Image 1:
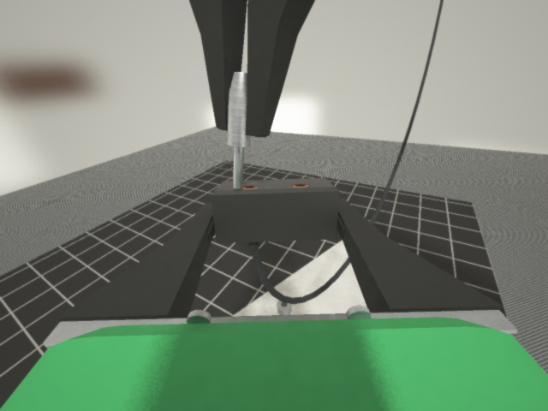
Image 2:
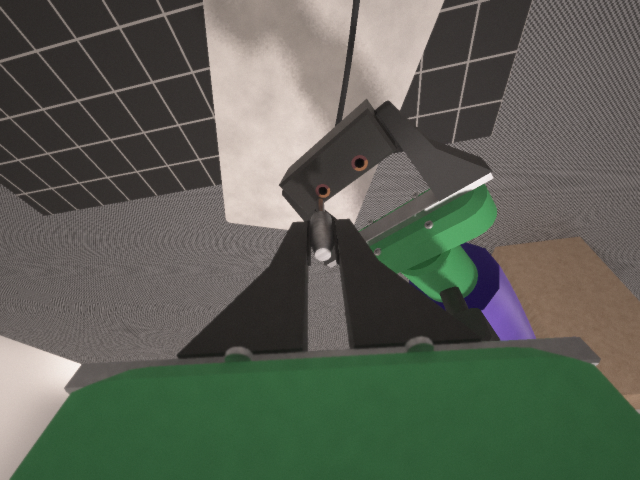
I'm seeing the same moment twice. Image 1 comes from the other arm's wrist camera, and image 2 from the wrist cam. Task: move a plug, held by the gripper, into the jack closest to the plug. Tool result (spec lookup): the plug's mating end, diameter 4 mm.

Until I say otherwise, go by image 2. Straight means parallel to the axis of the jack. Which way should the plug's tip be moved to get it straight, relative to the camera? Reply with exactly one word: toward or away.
toward

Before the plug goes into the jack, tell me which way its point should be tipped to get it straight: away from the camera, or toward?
Toward

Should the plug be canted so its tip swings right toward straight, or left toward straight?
Right

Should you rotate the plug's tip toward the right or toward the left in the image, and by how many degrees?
Toward the right, 8.0°

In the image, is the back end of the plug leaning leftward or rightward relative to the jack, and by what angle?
Rightward, 8.0°

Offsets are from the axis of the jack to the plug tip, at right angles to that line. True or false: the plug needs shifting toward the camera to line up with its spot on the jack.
True

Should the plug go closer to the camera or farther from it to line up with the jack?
Closer

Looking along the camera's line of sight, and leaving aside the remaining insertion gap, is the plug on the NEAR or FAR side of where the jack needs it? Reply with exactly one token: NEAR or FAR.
FAR
